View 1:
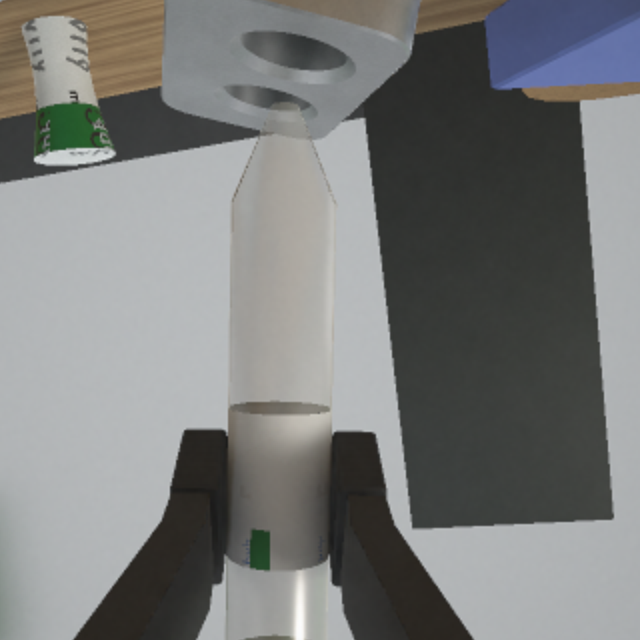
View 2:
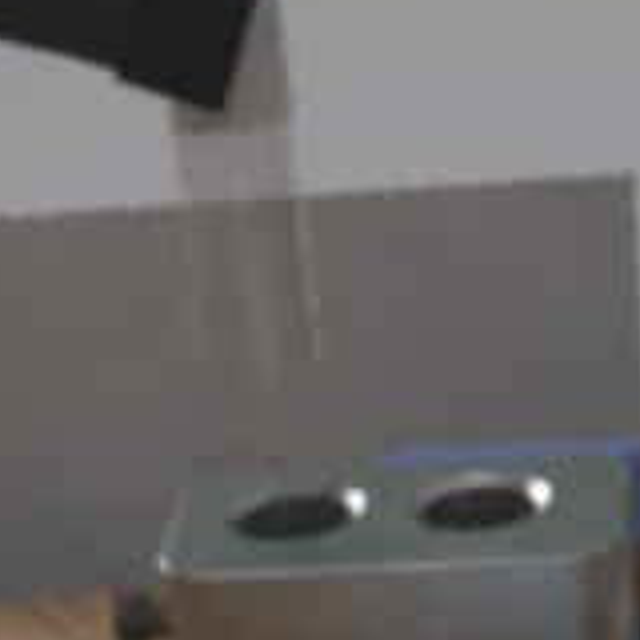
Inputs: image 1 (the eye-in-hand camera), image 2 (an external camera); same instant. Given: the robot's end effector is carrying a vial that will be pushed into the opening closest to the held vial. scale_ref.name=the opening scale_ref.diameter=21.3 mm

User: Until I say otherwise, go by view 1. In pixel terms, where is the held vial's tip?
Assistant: (285, 106)

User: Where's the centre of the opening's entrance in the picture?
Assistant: (292, 59)

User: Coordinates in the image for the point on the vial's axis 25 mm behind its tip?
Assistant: (283, 236)

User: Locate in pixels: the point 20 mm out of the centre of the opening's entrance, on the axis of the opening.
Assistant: (274, 161)

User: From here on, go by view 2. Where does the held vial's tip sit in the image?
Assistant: (275, 460)

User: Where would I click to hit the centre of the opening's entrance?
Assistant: (293, 510)

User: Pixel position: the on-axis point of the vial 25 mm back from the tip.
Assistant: (257, 320)

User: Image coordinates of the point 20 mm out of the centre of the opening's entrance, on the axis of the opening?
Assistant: (279, 405)

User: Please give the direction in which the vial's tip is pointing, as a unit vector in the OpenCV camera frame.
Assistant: [0.10, 0.92, 0.39]

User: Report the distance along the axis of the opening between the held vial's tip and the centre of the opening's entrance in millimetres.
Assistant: 9.6 mm

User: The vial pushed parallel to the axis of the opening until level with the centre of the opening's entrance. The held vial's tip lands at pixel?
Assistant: (282, 510)

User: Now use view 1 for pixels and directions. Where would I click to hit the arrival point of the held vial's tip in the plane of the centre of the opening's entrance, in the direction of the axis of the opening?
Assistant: (294, 56)

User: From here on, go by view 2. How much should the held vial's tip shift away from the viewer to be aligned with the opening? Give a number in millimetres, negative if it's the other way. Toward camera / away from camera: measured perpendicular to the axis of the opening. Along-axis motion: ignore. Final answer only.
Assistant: -0.4

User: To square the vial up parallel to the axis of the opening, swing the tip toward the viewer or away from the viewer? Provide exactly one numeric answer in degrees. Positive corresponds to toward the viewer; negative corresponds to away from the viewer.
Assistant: -9
